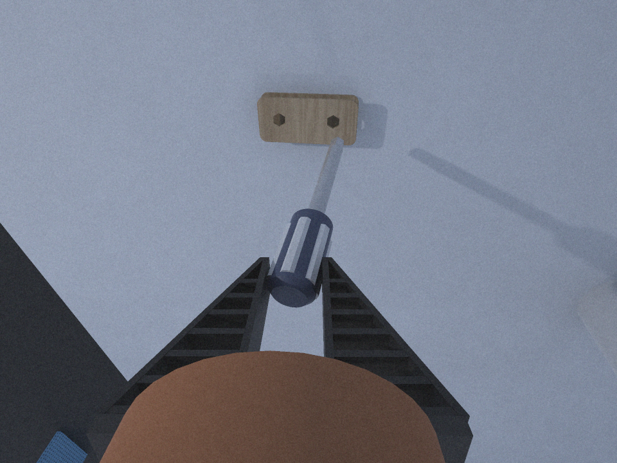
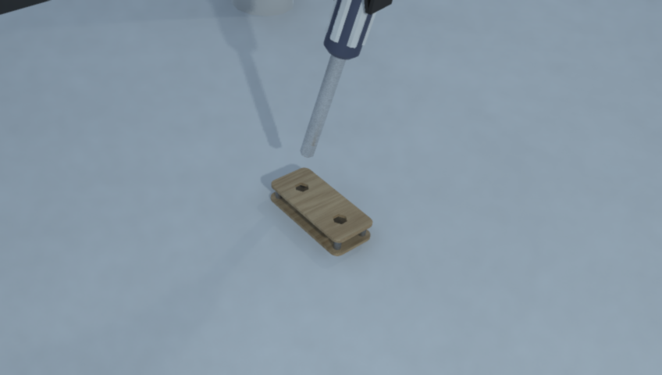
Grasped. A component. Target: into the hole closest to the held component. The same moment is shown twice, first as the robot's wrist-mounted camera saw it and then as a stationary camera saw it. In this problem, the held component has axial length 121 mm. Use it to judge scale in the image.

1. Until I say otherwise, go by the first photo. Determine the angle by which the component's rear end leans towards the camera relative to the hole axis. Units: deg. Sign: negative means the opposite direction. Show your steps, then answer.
If it were straight, the component would be seen about 22° from end-on
It's seen about 33° from end-on
Its rear end leans 33 - 22 = 11° farther from the camera, so its tip points closer to the camera
=> -11
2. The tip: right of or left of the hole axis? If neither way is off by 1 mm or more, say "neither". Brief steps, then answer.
Tip at [337, 142], hole at [333, 122]
Gap along the axis ≈ 21.4 mm
Pushed straight in, it lands at [339, 130]
Its miss has a component of 7.7 px right
Scale that way ≈ 1.44 px/mm
Offset = 7.7 / 1.44 = 5.3 mm
=> Right
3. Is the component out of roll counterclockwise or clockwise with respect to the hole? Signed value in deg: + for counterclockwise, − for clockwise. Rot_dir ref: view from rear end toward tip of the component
+1
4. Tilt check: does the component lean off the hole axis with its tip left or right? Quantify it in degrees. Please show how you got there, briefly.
Tip at [337, 142]
50 mm back along its center line: [322, 191]
If it were straight, that would be at [332, 178]
The difference has a component of 8.2 px left
At about 1.83 px/mm, that's 8.2 / 1.83 = 4.5 mm
Its rear end leans asin(4.5 / 50) = 5° that way, so its tip points right
=> Right, 5°
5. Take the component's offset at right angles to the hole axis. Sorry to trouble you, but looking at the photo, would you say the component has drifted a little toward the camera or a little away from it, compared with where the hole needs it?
away
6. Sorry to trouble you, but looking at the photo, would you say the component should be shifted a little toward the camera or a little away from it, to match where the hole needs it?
toward
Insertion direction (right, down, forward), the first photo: [0.12, -0.59, 0.80]
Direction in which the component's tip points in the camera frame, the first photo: [0.22, -0.71, 0.67]
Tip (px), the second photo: [306, 154]
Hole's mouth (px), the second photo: [301, 187]
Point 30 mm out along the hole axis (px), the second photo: [304, 149]
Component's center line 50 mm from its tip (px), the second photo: [328, 87]
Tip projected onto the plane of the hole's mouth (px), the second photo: [304, 180]
